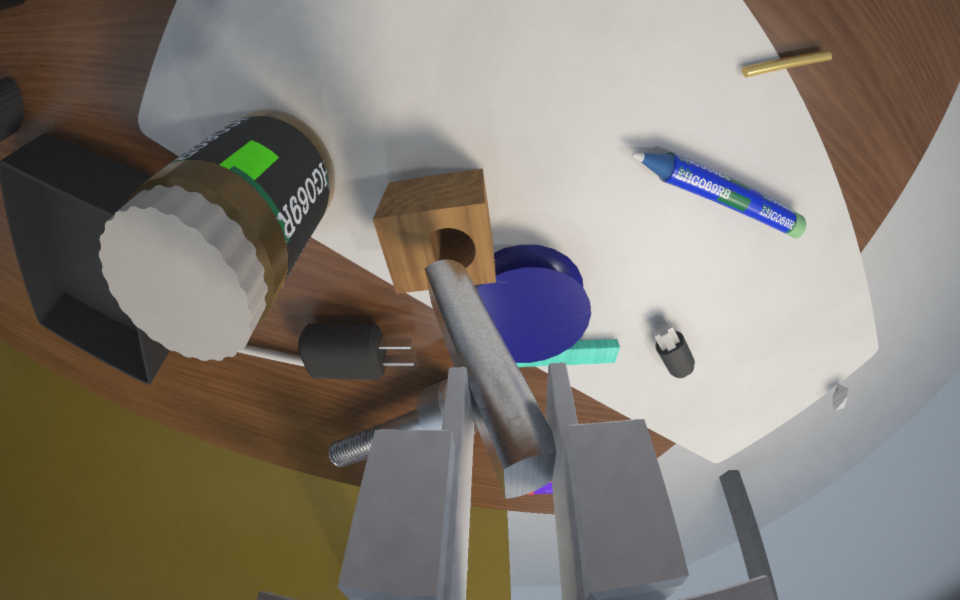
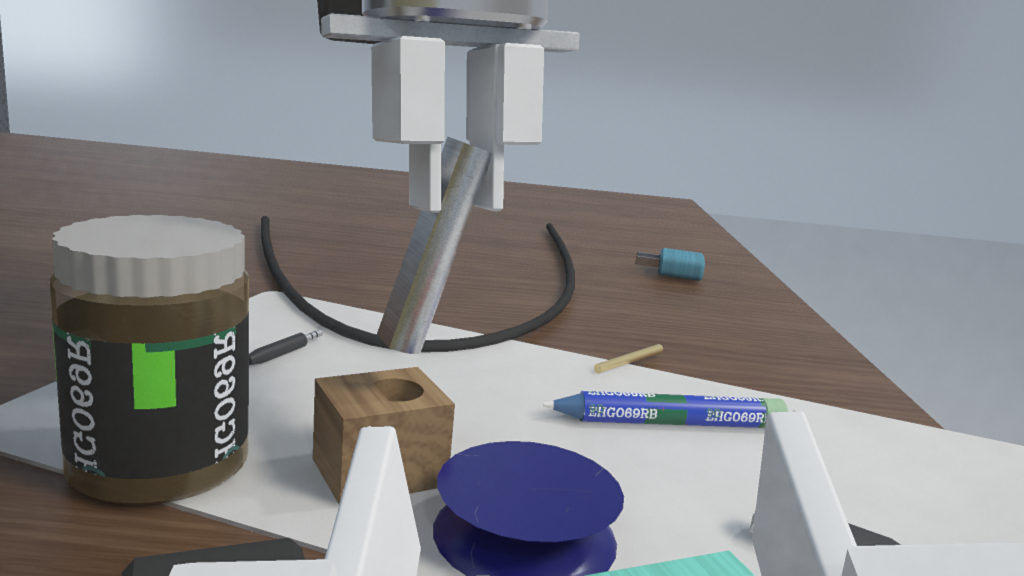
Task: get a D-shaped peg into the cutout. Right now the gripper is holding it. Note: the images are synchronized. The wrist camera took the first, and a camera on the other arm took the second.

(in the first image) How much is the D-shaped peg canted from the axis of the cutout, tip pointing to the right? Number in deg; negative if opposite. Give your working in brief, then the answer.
Tip at (442, 283)
50 mm back along its center line: (492, 398)
If it were straight, that would be at (431, 410)
The difference has a component of 59.9 px to the right
At about 4.18 px/mm, that's 59.9 / 4.18 = 14.3 mm
Its rear end leans asin(14.3 / 50) = 17° that way, so its tip points to the left
Answer: -17
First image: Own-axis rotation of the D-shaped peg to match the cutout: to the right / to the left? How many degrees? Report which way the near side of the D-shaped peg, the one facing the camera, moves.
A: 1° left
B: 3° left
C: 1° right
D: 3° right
B
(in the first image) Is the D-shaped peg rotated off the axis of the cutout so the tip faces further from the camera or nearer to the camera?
Further
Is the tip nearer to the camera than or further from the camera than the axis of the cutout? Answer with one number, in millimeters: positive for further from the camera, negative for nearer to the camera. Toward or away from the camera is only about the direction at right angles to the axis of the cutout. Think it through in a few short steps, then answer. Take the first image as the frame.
The first image: tip at (442, 283), cutout at (449, 251)
The second image: tip at (396, 343), cutout at (396, 389)
Let g be the gap along the axis, d the offset away from the first image's camera, and s the offset to the right in the first image
s ≈ -1.2 mm
In the first image it looks 10.6 mm out along the axis: 0.55 g + 0.84 d + 0.01 s = 10.6
In the second image it looks 15.8 mm out along the axis: 0.91 g - 0.41 d + 0.05 s = 15.8
Solving: g = 17.9 mm, d = 0.9 mm
Answer: 0.9
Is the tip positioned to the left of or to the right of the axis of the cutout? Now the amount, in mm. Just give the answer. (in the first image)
1.2 mm left
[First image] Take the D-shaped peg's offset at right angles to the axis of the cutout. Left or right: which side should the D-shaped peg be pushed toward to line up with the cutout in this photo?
right
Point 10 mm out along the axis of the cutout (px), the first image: (447, 267)
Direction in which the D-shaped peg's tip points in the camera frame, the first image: [-0.30, -0.58, 0.76]
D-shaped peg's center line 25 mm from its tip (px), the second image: (420, 276)
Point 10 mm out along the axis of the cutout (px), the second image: (397, 363)
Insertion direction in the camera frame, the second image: [-0.10, 0.95, 0.29]
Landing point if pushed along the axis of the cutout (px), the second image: (393, 390)
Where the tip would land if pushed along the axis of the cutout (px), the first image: (445, 253)
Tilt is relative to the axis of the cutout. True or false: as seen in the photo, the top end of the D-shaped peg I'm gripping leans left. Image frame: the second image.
False
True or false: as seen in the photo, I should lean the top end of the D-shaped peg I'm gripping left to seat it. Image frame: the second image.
True
